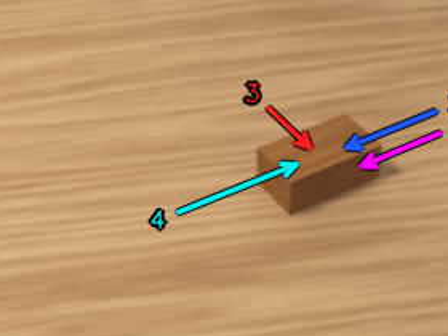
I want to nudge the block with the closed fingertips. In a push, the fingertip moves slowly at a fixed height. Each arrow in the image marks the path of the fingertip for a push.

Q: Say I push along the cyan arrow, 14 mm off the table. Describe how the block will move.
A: It slides along with almost no turn.
